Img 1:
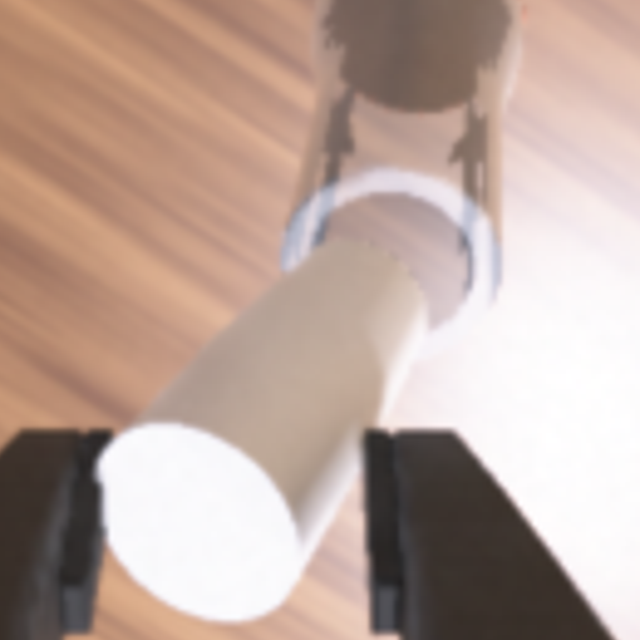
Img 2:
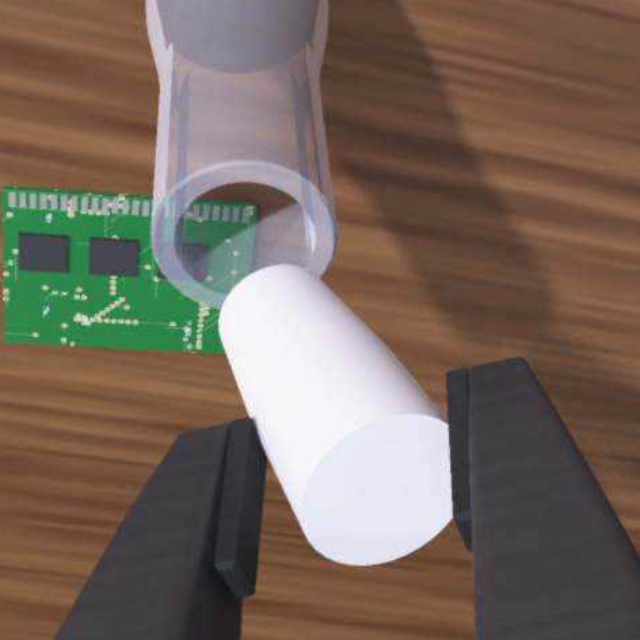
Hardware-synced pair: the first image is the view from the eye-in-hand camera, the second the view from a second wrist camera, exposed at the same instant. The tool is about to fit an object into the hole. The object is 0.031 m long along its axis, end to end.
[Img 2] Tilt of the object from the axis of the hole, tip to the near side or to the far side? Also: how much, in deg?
Far side, 7°

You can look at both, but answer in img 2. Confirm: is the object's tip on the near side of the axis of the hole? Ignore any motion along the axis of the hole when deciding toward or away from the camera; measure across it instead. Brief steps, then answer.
Img 2: tip at [275, 316], hole at [245, 241]
Img 1: tip at [359, 303], hole at [390, 266]
Let g be the gap along the axis, d the offset away from img 2's camera, and s the offset to the right in img 2
s ≈ 2.9 mm
In img 2 it looks 8.0 mm out along the axis: 0.58 g + 0.82 d - 0.01 s = 8.0
In img 1 it looks 3.4 mm out along the axis: 0.49 g - 0.84 d - 0.21 s = 3.4
Solving: g = 11.3 mm, d = 1.8 mm
=> No

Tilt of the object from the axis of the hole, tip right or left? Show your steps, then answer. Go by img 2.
Tip at [275, 316]
30 mm back along its center line: [382, 483]
If it were straight, that would be at [287, 529]
The difference has a component of 96.0 px right
At about 11.47 px/mm, that's 96.0 / 11.47 = 8.4 mm
Its rear end leans asin(8.4 / 30) = 16° that way, so its tip points left
=> Left

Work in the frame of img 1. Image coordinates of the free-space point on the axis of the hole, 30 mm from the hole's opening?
[369, 463]

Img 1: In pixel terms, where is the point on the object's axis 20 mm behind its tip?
[261, 434]

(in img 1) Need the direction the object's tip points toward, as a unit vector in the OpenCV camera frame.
[0.40, -0.34, 0.85]

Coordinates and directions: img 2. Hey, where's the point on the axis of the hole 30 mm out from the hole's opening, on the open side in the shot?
[250, 427]

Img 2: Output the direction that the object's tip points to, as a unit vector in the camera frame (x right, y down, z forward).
[-0.38, -0.47, 0.80]

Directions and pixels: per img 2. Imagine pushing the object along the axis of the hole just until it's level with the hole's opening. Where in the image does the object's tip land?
[271, 253]

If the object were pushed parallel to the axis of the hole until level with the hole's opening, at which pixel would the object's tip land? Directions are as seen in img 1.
[368, 239]

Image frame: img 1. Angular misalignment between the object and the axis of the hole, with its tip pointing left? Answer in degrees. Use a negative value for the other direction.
-17

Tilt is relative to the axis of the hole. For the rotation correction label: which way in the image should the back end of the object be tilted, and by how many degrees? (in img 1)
Right, 17°
